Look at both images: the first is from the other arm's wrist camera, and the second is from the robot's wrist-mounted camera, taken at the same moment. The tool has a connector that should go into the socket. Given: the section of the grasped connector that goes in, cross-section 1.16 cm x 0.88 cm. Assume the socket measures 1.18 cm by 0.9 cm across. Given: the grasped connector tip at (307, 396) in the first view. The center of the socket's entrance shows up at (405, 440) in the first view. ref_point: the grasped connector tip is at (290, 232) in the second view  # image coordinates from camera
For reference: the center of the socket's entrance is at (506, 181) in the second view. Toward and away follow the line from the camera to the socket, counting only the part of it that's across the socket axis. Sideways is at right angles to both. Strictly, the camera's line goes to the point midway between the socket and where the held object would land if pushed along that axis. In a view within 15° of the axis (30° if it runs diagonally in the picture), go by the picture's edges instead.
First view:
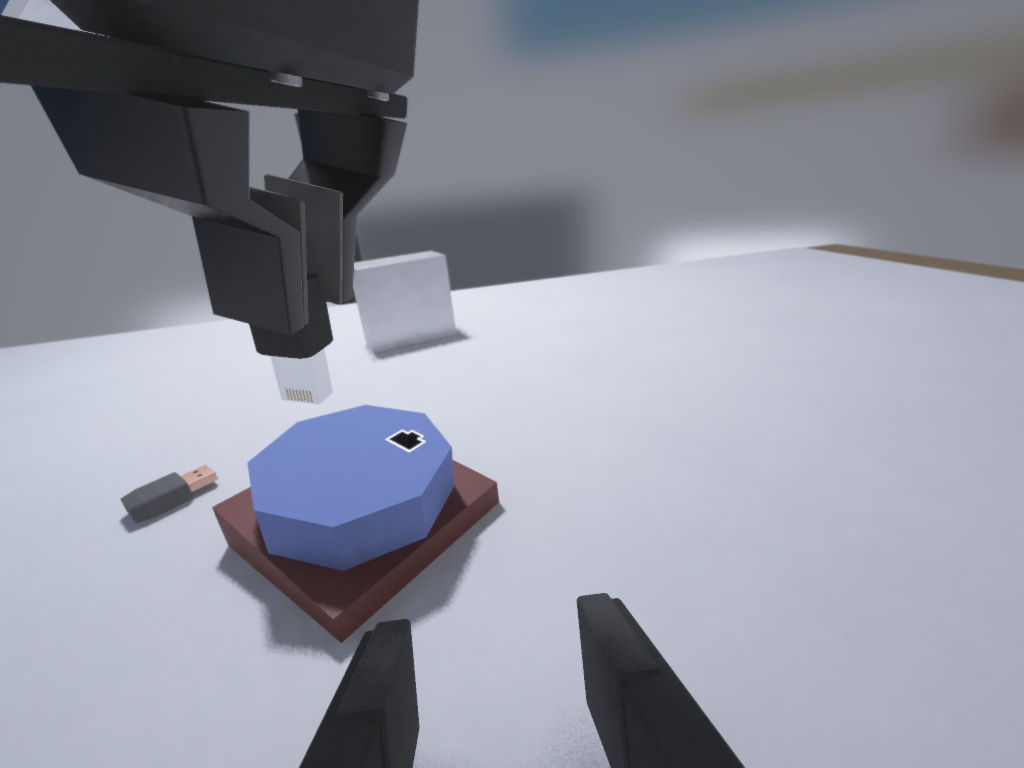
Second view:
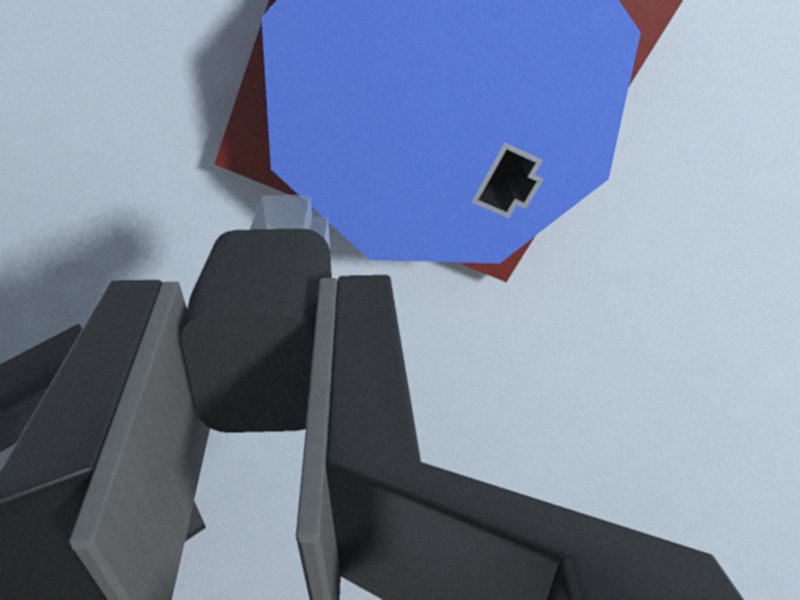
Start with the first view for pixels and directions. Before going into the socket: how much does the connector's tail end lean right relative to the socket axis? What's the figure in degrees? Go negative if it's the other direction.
0

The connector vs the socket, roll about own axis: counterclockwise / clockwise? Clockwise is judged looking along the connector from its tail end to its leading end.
Counterclockwise

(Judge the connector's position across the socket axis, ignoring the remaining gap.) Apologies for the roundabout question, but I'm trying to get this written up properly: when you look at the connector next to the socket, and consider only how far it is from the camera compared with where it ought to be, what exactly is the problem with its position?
It's too close to the camera

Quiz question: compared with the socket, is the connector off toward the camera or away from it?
Toward it
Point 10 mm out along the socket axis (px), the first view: (402, 418)
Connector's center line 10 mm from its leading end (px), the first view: (300, 364)
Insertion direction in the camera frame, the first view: [-0.01, 0.88, 0.47]
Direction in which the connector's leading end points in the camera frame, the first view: [-0.01, 0.88, 0.47]
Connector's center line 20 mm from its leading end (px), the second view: (271, 307)
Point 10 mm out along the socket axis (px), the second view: (515, 201)
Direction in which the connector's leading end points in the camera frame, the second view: [-0.03, -0.53, 0.85]
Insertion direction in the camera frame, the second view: [-0.03, -0.53, 0.85]
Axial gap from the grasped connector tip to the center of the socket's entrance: 39.5 mm
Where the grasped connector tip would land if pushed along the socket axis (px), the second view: (313, 142)
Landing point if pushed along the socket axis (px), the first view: (332, 504)

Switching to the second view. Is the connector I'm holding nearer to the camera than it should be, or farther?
It's nearer than it should be.

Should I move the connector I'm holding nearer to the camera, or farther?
I should move it farther.
